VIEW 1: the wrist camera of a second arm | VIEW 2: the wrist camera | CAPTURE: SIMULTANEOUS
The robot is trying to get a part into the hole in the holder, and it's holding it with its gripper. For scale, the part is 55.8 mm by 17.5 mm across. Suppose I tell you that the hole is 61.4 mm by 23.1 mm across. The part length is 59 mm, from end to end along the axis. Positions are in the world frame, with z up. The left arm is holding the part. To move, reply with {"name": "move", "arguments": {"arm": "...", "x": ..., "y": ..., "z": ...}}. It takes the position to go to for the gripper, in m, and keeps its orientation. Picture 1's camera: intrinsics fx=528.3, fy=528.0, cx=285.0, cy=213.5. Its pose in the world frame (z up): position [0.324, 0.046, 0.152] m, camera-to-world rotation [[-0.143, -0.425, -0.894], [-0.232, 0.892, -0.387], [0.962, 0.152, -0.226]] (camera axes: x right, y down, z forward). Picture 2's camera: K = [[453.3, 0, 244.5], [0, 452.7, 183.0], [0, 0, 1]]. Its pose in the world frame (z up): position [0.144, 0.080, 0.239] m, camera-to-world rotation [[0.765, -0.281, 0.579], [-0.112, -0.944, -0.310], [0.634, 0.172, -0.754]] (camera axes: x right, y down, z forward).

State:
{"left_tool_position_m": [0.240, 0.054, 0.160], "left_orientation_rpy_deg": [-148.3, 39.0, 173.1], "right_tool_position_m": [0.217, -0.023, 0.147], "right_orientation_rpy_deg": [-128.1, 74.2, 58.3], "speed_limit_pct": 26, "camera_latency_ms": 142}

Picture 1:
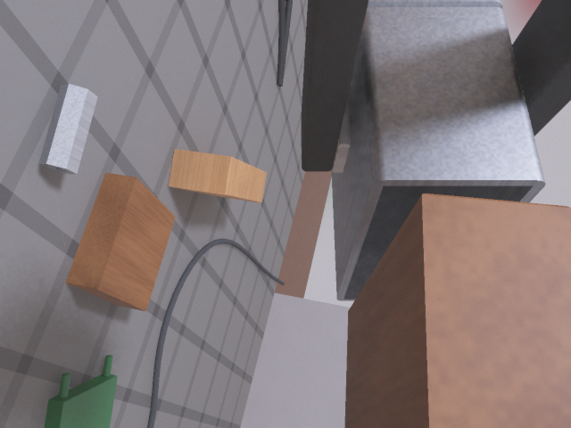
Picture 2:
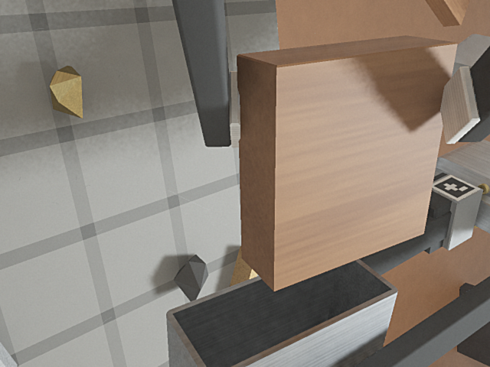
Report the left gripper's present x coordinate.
0.240
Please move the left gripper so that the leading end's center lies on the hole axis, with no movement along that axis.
{"name": "move", "arguments": {"arm": "left", "x": 0.220, "y": 0.054, "z": 0.160}}
